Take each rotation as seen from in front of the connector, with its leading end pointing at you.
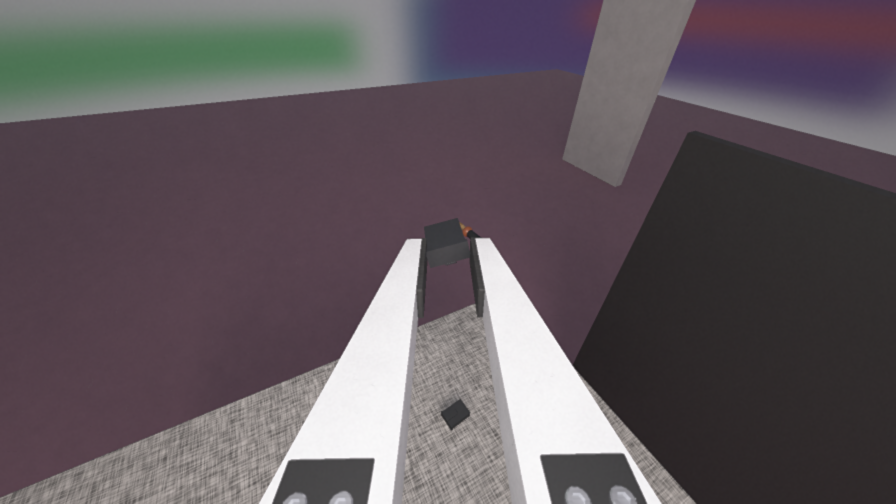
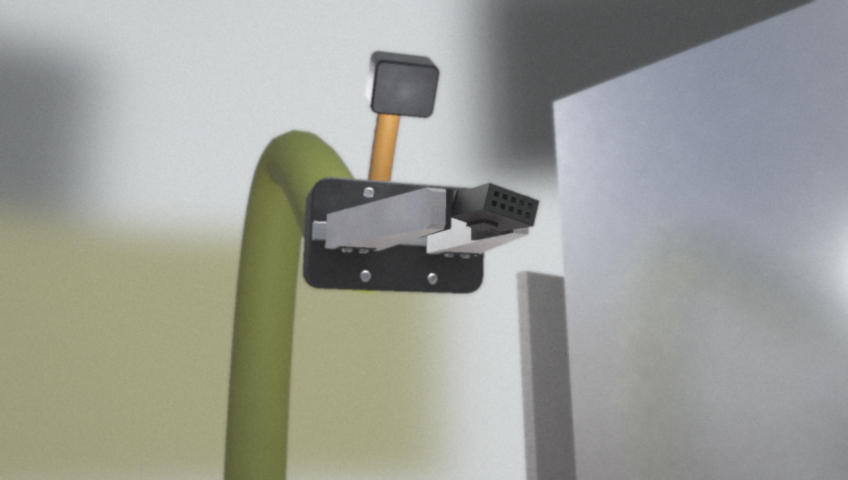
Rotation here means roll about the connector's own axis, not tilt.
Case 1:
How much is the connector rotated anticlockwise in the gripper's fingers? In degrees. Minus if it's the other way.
-13

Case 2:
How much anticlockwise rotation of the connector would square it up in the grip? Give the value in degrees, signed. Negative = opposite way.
13
